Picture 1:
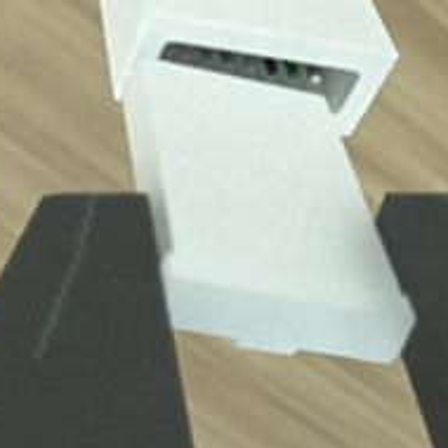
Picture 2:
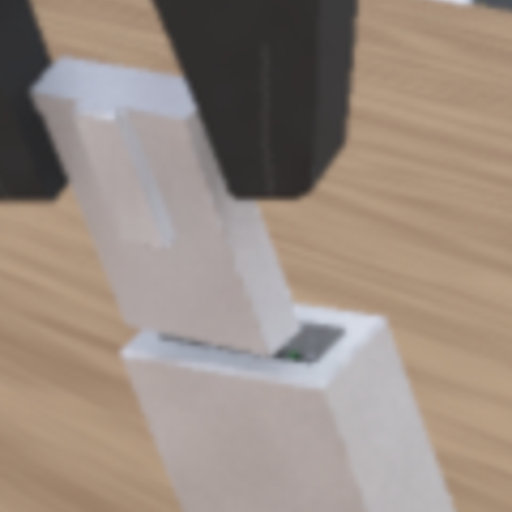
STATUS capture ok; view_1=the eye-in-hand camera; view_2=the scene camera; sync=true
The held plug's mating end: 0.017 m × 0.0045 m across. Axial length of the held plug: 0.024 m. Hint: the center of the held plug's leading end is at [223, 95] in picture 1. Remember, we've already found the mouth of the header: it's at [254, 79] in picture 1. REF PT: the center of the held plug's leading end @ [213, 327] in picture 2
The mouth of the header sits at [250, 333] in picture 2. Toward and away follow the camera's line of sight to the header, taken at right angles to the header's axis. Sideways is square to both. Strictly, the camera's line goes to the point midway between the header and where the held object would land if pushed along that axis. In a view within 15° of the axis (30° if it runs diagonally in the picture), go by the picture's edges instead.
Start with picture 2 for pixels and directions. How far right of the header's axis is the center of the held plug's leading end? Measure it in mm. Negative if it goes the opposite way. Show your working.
Leading end at [213, 327], header at [250, 333]
Gap along the axis ≈ 1.2 mm
Pushed straight in, it lands at [218, 339]
Its miss has a component of 32.4 px left
Scale that way ≈ 12.08 px/mm
Offset = 32.4 / 12.08 = 2.7 mm
So: -2.7

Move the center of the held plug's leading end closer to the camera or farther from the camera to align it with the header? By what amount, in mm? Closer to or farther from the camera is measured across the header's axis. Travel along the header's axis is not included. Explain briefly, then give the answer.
Picture 2: leading end at [213, 327], header at [250, 333]
Picture 1: leading end at [223, 95], header at [254, 79]
Let g be the gap along the axis, d the offset away from picture 2's camera, and s the offset to the right in picture 2
s ≈ -2.7 mm
In picture 2 it looks 1.5 mm out along the axis: 0.86 g + 0.51 d = 1.5
In picture 1 it looks 0.5 mm out along the axis: 0.66 g - 0.73 d - 0.18 s = 0.5
Solving: g = 1.1 mm, d = 1.0 mm
So: closer, 1.0 mm

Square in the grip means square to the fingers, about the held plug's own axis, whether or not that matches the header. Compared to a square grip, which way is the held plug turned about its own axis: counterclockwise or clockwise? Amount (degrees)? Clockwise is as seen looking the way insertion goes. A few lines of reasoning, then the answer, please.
Across its leading end, its midline runs from [196, 343] to [230, 312]
Square in the fingers, that would run from [202, 344] to [225, 311]
So it's rolled about 15° clockwise
So: clockwise, 15 degrees

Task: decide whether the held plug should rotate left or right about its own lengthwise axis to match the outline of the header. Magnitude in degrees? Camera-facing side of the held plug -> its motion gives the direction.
right, 4 degrees

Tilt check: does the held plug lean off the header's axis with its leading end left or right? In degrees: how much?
0 degrees

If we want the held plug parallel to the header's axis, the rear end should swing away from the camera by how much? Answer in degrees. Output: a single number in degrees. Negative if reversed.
0
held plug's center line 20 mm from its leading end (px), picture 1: [272, 275]
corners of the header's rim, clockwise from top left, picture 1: [165, 39], [363, 72], [337, 116], [146, 86]
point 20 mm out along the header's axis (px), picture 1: [310, 256]
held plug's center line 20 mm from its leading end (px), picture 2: [138, 129]
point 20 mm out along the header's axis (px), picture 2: [175, 134]
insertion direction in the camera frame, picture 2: [0.27, 0.84, 0.47]
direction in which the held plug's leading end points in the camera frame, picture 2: [0.27, 0.84, 0.47]
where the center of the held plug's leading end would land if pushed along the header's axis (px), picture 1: [220, 86]
